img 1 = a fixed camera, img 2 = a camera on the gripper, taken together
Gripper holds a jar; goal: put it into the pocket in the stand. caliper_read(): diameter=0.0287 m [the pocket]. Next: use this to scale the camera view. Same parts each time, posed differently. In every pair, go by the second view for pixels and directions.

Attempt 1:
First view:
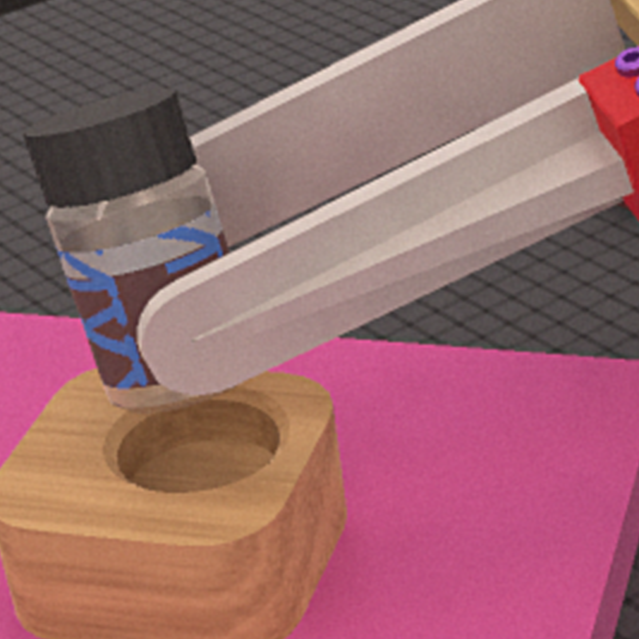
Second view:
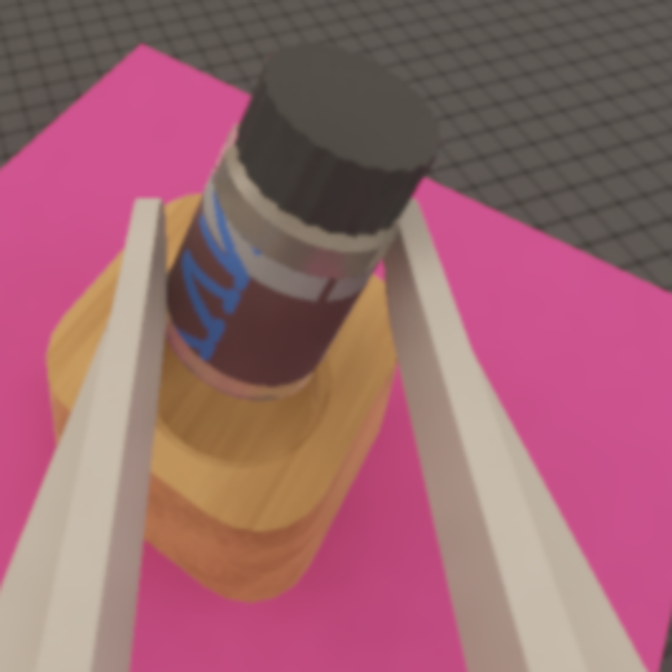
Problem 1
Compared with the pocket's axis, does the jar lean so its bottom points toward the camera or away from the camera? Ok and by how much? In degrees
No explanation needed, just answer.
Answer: Toward, 7.0°

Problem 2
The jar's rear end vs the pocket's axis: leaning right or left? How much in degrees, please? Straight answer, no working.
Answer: Right, 15.8°
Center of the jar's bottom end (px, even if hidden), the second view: (235, 330)
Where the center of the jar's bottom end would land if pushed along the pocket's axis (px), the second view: (232, 367)

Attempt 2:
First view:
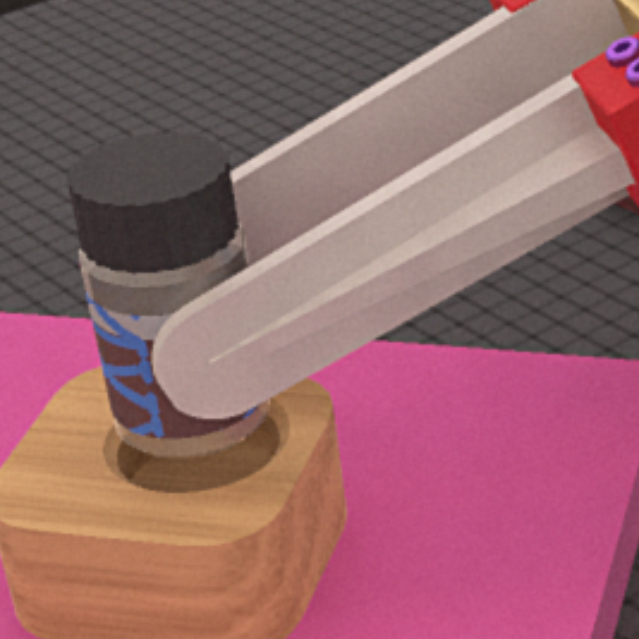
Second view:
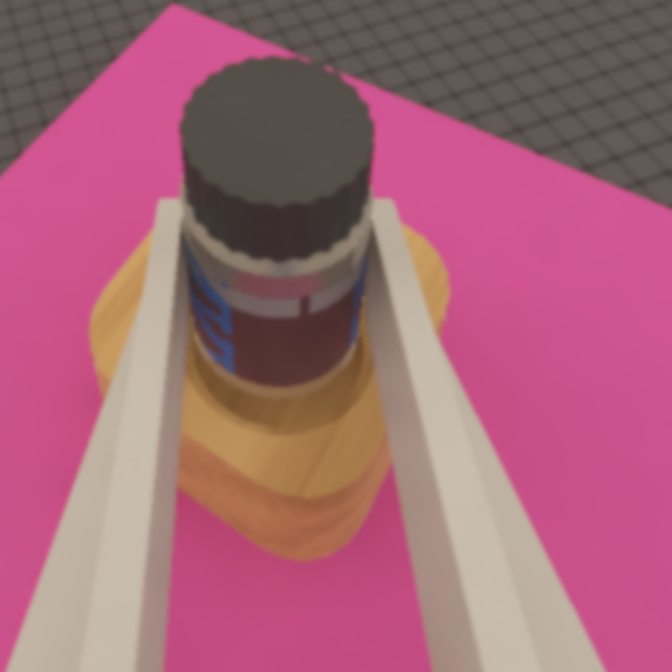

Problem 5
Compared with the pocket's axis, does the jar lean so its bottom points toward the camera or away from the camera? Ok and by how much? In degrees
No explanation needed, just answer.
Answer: 0.0°

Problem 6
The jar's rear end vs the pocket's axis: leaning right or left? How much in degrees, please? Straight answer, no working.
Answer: Right, 0.2°
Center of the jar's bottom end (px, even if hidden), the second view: (274, 322)
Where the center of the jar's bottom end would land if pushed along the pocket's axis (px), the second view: (274, 334)

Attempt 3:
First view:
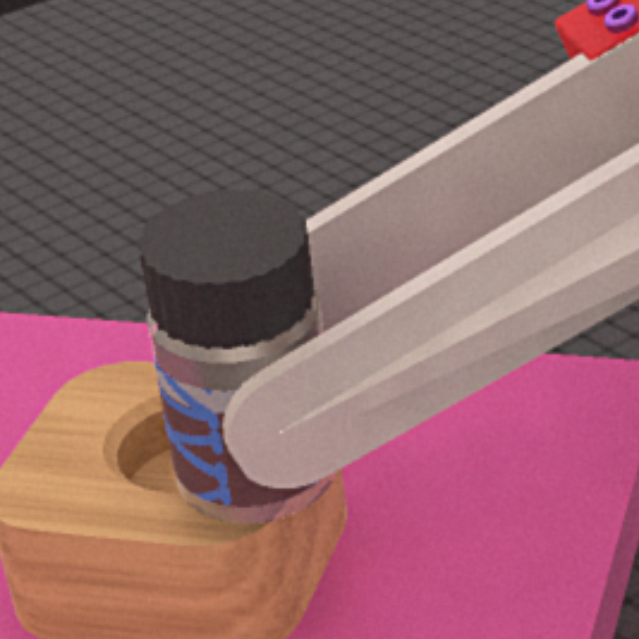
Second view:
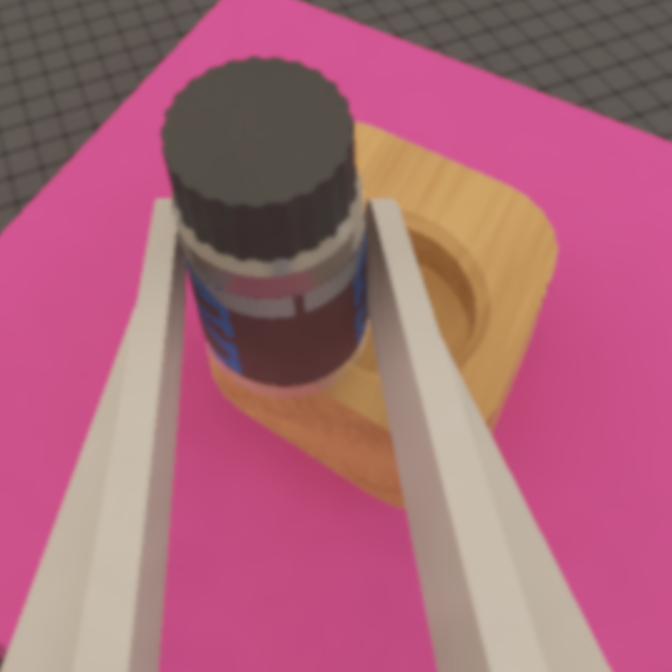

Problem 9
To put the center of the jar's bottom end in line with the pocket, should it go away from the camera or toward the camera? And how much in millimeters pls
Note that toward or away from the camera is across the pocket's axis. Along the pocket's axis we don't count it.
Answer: Away, 10 mm

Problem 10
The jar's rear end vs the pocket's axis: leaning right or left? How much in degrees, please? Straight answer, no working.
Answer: Left, 5.0°
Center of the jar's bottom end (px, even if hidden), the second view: (285, 322)
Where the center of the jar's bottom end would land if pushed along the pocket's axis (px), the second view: (285, 325)
